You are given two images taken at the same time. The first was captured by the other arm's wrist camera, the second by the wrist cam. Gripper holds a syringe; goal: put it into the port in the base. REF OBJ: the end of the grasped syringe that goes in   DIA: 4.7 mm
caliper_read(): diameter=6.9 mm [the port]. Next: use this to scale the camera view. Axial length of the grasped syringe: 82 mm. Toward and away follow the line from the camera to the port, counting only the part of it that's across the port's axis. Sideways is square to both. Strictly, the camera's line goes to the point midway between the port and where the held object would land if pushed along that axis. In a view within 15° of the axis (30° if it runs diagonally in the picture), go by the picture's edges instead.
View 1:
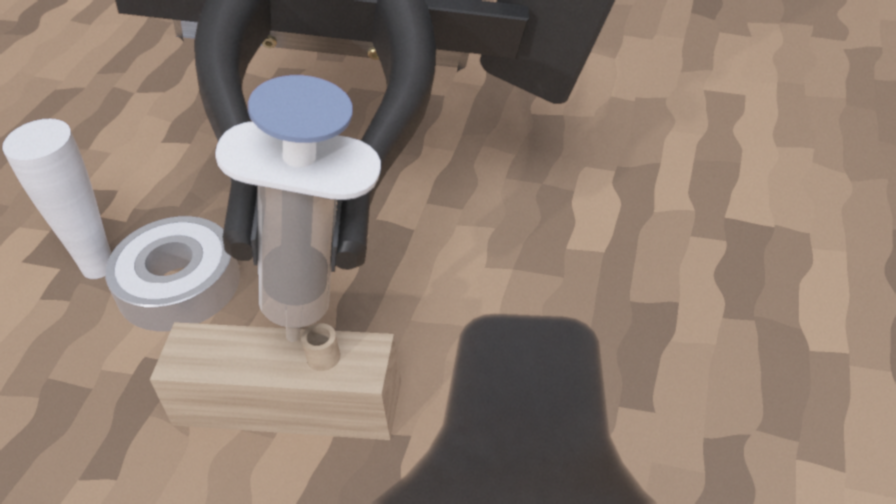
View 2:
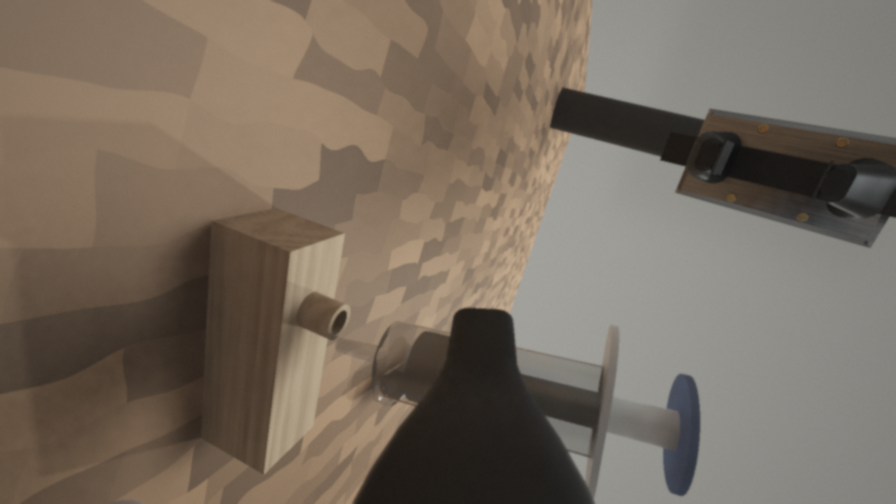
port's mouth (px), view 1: (318, 336)
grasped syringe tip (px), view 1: (293, 336)
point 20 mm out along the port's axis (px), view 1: (306, 289)
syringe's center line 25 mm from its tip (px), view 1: (295, 278)
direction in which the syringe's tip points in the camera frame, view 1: [-0.14, 0.70, 0.70]
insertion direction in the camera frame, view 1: [0.06, 0.70, 0.71]
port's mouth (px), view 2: (339, 322)
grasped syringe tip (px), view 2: (339, 344)
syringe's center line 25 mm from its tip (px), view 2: (424, 366)
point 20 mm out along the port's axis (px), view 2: (407, 352)
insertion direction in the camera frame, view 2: [-0.91, -0.33, 0.25]
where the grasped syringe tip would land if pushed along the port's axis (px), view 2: (337, 344)
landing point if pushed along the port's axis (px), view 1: (293, 337)

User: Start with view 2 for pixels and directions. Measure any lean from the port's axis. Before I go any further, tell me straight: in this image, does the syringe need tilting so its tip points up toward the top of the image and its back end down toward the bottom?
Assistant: Yes

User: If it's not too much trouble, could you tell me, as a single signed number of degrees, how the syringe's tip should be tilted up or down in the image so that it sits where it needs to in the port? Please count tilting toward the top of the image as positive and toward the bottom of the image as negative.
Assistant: +8.6°

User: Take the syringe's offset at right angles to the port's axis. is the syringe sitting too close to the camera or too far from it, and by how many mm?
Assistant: too far from the camera, 5.0 mm

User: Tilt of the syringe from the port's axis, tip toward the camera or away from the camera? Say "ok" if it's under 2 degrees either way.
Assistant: away

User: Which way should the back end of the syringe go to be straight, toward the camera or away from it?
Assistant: Away from the camera, by 8.0°.

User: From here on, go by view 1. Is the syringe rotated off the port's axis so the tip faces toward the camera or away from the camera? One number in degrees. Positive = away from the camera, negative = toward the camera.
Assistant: 3.7
